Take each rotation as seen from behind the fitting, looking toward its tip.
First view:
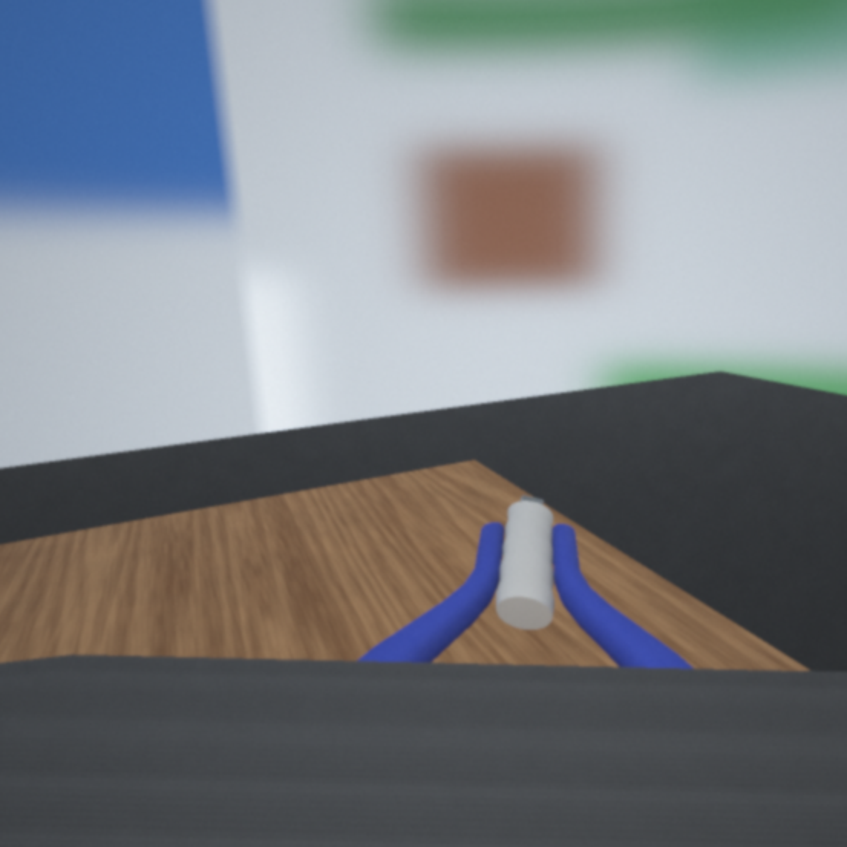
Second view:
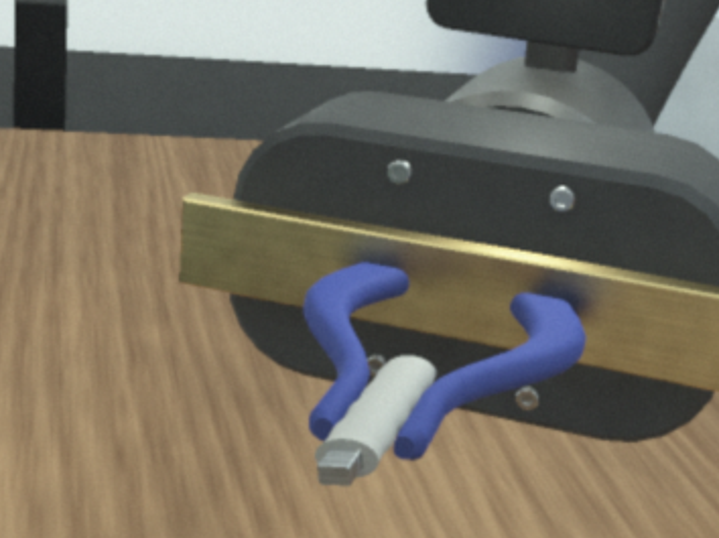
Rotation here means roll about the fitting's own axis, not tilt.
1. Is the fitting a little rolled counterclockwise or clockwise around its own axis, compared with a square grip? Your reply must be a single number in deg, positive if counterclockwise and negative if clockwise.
-12
